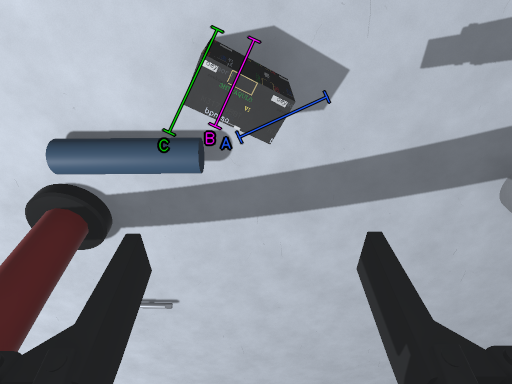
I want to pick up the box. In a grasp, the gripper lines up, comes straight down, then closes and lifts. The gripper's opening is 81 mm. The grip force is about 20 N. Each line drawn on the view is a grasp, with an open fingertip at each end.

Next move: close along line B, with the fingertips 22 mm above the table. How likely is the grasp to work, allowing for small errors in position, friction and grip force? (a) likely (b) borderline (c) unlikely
a
